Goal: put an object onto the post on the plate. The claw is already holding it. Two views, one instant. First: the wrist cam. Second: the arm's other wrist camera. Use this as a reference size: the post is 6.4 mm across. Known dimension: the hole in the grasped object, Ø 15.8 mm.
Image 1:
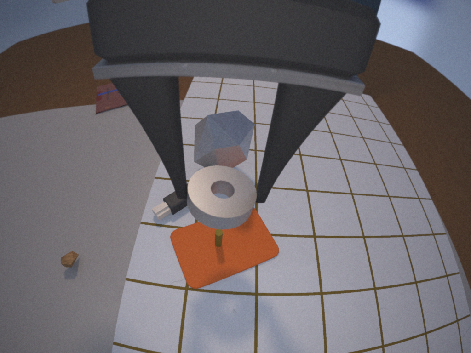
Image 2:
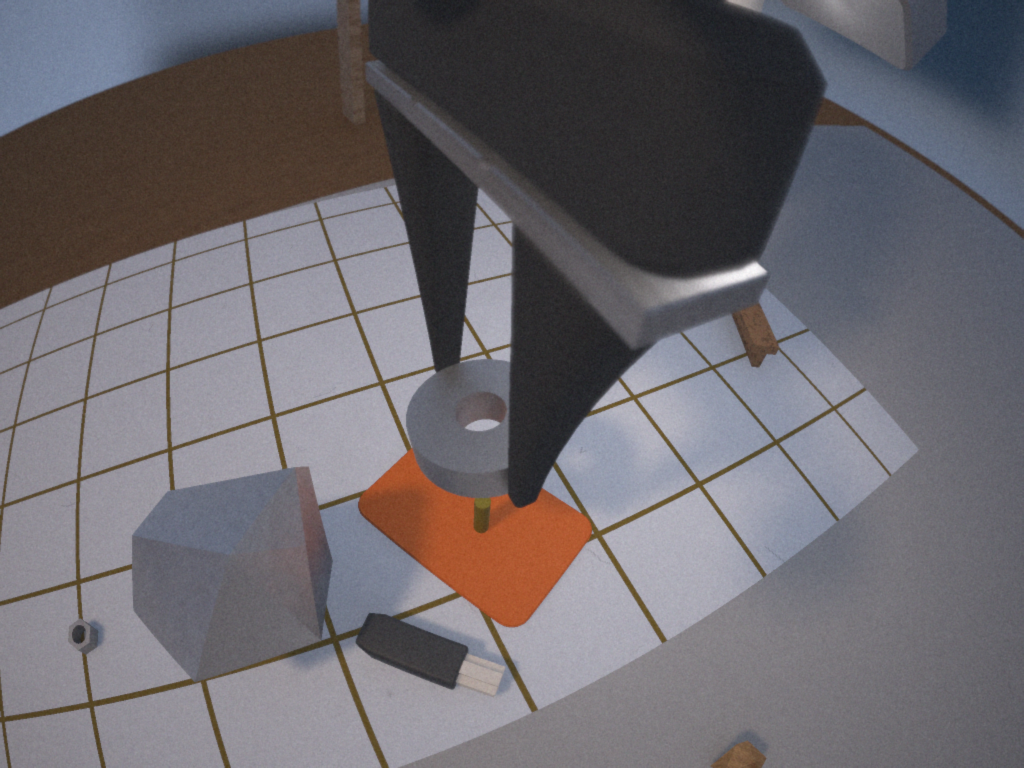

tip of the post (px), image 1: (218, 232)
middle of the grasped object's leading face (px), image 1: (219, 201)
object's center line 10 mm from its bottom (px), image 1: (222, 192)
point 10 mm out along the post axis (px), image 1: (219, 226)
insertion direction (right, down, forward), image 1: [-0.08, 0.66, 0.75]
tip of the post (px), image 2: (482, 501)
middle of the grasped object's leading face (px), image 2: (484, 438)
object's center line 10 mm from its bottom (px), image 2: (481, 417)
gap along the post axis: 43.0 mm
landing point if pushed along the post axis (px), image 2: (480, 502)
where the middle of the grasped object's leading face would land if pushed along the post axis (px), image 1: (218, 231)

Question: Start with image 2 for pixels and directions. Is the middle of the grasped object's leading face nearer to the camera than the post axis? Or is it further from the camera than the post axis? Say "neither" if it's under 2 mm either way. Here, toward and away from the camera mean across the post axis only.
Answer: neither
